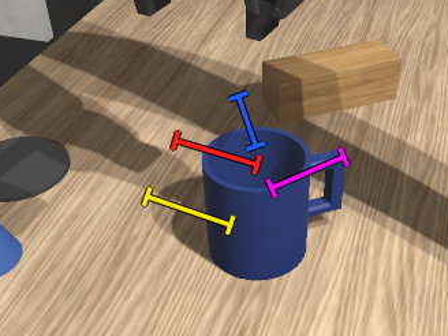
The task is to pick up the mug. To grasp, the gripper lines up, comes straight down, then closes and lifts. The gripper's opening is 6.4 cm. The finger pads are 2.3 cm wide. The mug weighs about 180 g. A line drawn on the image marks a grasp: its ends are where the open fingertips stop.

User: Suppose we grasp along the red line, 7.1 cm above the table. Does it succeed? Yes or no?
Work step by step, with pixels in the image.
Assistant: Open fingertips: (175, 140) and (256, 164)
Way in: clear.
The fingers overlap it by 0.8 cm from their tips.
Width at the pads: 0.6 cm
Once gripped, the pads press on it about 10° from head-on.
Weight: about 180 g
Center of mass: (265, 207), 3.8 cm horizontally from the middle of where it's gripped
The pads can hold that.
Answer: Yes
